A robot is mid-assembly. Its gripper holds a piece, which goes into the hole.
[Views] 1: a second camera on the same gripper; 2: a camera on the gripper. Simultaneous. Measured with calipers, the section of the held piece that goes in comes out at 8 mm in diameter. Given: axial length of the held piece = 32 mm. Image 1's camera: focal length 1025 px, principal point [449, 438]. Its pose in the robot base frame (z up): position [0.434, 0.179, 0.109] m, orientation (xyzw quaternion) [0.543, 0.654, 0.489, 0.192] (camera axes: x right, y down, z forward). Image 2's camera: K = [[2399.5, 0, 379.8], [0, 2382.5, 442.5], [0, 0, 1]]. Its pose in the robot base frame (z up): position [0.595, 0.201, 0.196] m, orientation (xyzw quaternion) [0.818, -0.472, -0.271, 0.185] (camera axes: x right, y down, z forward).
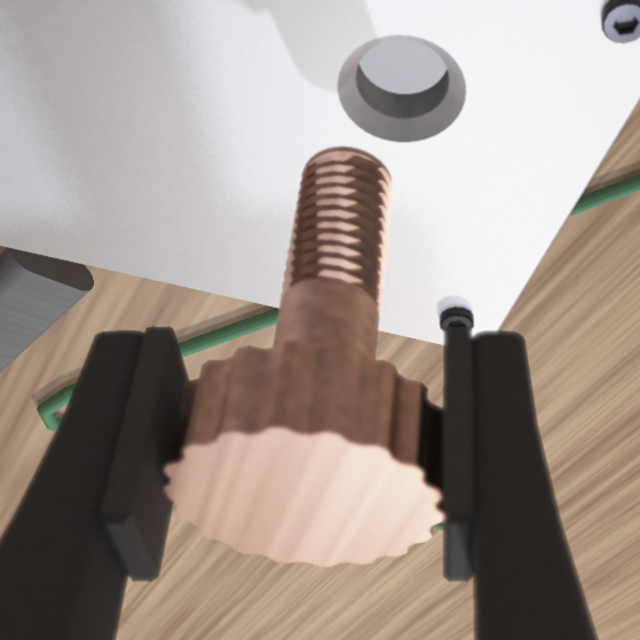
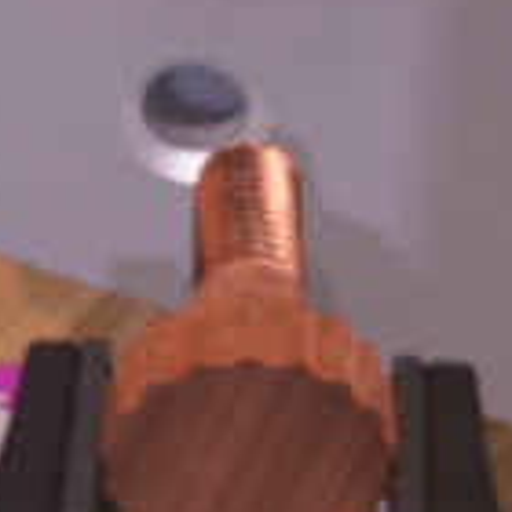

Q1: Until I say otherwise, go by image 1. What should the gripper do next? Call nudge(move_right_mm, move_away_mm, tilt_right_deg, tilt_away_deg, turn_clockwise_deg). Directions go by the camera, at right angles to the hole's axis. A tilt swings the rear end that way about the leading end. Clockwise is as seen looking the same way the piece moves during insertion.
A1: nudge(4.3, -2.0, 2, -1, 0)
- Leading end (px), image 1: [347, 179]
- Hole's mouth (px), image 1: [402, 91]
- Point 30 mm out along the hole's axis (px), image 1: [391, 354]
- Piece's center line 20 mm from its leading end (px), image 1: [322, 366]
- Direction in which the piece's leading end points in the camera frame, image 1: [0.04, -0.84, 0.54]
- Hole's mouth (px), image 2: [193, 121]
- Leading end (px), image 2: [247, 182]
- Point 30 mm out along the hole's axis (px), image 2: [170, 373]
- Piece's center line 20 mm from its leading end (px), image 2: [248, 353]
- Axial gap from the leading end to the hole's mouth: 10 mm
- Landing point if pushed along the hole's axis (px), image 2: [252, 108]
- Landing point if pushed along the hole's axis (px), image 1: [353, 106]
